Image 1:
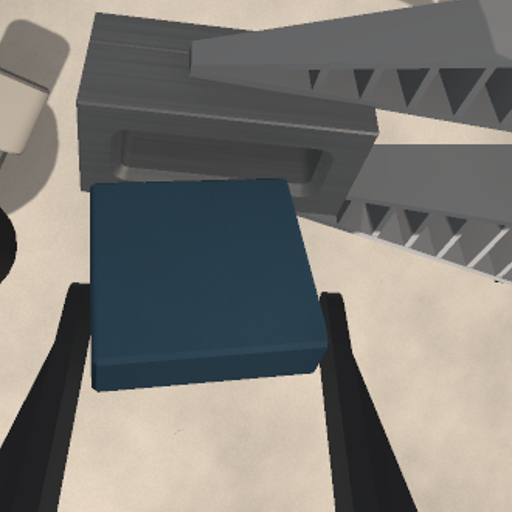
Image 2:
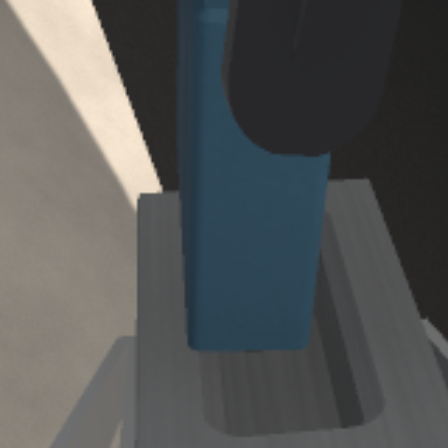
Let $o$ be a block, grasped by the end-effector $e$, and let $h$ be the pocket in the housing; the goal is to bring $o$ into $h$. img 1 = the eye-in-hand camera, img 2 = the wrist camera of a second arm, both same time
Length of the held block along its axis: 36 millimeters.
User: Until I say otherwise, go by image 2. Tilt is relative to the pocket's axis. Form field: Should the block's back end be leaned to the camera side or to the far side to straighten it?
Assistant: The back end should be leaned 9° to the far side.

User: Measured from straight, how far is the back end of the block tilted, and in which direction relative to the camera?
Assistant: 9°, toward the camera

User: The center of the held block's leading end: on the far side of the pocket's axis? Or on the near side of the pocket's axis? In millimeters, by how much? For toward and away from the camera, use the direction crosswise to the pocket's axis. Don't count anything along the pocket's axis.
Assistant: 5.6 mm to the far side

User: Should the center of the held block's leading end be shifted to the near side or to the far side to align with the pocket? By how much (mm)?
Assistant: 5.6 mm to the near side

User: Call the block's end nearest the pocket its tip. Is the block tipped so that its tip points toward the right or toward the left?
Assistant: Its tip points toward the left.

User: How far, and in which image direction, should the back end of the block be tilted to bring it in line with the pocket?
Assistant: 5° to the left

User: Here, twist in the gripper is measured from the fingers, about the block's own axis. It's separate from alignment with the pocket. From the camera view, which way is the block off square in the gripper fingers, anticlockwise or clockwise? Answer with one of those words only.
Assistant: clockwise

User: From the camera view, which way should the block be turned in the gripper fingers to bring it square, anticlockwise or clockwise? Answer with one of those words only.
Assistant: anticlockwise
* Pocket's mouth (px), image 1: (219, 165)
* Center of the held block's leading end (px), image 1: (188, 196)
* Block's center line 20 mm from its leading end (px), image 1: (200, 283)
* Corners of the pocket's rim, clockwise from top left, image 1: (120, 135), (325, 156), (309, 192), (119, 174)
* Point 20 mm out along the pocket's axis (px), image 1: (217, 252)
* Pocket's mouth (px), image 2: (275, 302)
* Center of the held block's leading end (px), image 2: (235, 232)
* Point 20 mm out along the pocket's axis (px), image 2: (269, 132)
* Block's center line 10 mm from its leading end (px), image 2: (239, 156)
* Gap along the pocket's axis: 5.8 mm
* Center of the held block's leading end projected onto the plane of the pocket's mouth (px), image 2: (237, 277)
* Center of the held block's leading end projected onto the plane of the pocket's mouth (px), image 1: (190, 173)

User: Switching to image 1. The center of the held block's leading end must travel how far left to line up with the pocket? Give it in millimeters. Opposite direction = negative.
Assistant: -6.1

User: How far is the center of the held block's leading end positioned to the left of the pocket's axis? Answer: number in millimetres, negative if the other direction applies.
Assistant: 6.1
